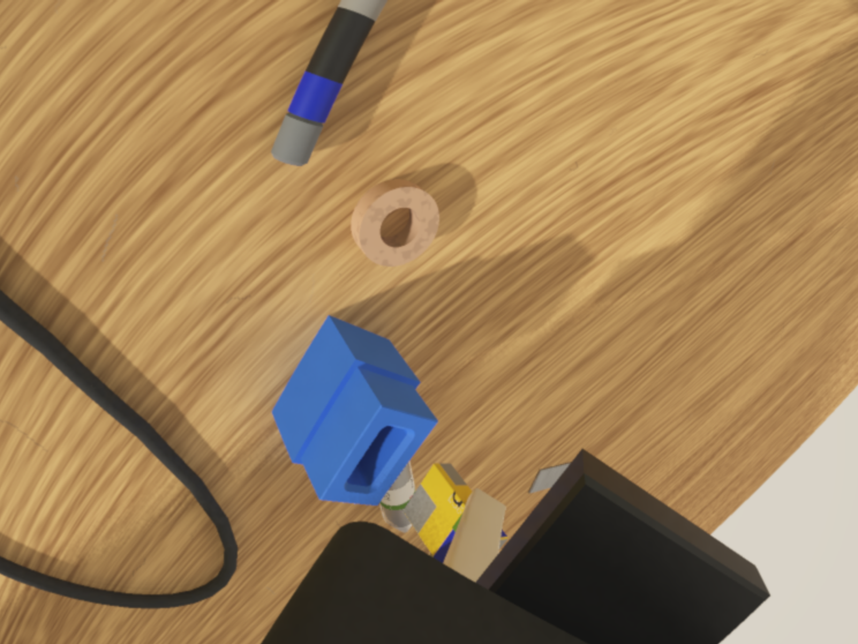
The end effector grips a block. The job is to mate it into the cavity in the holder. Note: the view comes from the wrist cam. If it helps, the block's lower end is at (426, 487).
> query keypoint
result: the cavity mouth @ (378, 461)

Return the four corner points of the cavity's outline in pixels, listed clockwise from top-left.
(386, 428), (412, 434), (372, 490), (346, 487)
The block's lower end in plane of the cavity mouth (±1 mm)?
No
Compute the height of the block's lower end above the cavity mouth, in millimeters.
8.5
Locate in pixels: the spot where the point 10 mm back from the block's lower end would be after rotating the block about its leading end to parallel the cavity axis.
(442, 511)
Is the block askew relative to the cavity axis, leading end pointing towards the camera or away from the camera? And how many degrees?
2° towards
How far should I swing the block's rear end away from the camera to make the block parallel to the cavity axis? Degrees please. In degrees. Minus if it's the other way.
-2
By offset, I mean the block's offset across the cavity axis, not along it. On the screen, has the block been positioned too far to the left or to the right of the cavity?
It has been positioned too far to the right.
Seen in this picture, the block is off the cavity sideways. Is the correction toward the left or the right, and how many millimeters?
Toward the left, 7.6 mm
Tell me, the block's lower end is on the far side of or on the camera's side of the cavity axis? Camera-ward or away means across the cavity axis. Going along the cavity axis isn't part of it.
Far side
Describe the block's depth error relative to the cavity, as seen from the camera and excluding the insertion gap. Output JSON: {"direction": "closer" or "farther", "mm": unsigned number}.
{"direction": "farther", "mm": 11.9}
